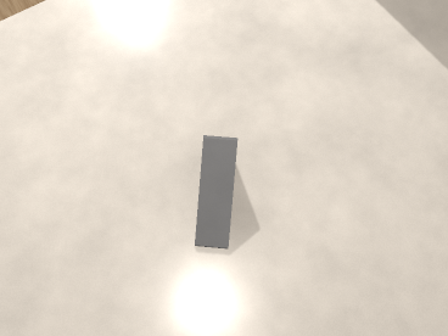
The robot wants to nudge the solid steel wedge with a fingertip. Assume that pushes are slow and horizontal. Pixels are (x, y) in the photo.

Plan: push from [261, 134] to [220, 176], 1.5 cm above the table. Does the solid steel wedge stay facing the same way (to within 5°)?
No
